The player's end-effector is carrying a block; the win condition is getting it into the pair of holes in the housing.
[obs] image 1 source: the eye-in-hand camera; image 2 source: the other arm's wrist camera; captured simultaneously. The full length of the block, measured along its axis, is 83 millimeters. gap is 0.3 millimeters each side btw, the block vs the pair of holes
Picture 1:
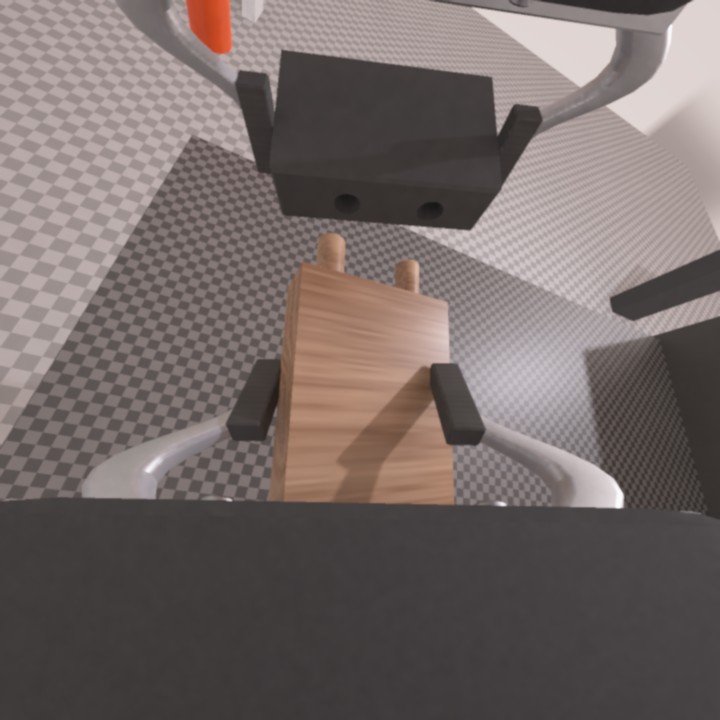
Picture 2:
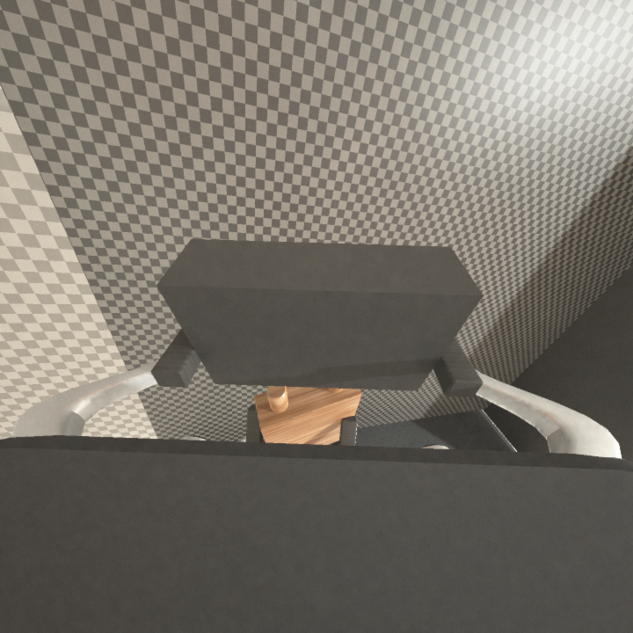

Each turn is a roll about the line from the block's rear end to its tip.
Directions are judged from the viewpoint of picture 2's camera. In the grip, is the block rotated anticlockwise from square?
yes
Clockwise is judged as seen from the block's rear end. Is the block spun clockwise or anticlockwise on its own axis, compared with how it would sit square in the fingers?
clockwise
